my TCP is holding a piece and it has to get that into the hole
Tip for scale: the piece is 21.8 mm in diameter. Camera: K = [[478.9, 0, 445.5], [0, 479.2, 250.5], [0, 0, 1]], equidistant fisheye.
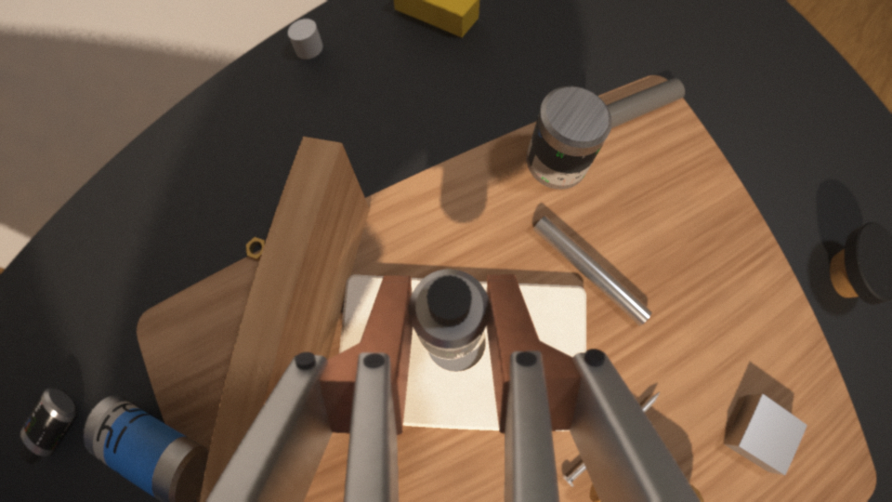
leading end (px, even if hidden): (449, 328)
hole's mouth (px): (456, 341)
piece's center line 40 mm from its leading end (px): (449, 304)
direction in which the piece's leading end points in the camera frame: [0.01, 0.31, 0.95]
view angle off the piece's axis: 9°
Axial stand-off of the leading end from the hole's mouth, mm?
Can't tell exactly from nearly end-on: probably 31 to 53 mm. A look from the side would settle it.
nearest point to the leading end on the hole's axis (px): (458, 328)
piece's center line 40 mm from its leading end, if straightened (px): (449, 308)
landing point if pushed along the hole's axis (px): (449, 341)
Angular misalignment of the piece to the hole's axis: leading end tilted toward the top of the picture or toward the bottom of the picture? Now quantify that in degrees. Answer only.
down, 1°
